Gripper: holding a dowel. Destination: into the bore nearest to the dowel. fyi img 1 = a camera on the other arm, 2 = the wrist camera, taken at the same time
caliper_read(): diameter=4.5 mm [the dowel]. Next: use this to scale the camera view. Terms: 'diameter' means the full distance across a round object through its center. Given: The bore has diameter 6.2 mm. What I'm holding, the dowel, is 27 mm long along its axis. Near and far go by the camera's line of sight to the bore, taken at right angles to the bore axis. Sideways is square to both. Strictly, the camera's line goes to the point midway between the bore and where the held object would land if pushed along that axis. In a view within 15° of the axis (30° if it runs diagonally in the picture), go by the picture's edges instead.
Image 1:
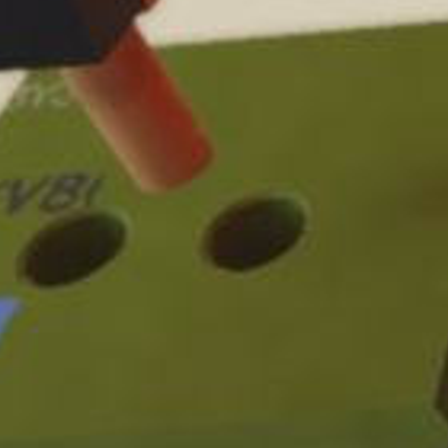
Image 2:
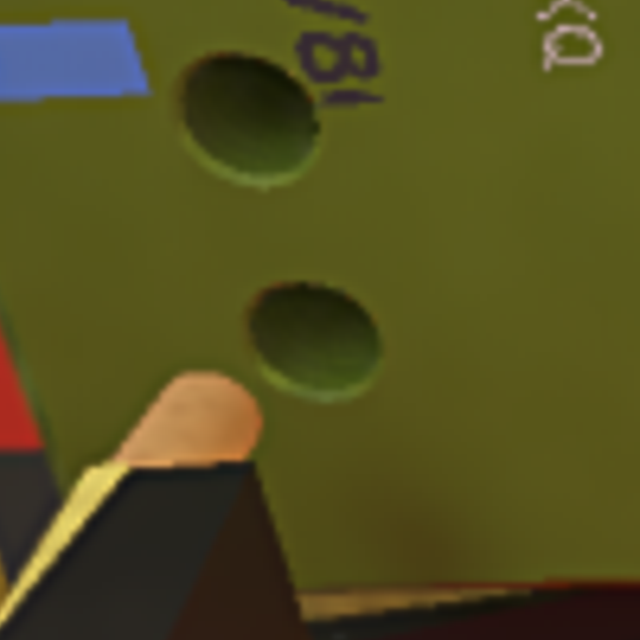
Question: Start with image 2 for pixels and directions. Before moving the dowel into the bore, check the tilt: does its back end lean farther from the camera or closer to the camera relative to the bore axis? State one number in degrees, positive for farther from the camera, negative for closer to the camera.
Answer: -4.1

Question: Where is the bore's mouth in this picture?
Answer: (312, 342)

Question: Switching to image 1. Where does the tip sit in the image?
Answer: (176, 165)

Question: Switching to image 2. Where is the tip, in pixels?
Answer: (210, 415)

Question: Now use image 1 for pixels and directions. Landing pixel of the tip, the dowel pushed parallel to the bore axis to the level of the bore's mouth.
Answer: (228, 248)

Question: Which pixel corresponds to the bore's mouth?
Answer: (255, 229)

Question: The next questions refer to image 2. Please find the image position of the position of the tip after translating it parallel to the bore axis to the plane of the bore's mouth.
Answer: (276, 319)

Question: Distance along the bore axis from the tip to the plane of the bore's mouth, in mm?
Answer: 8 mm
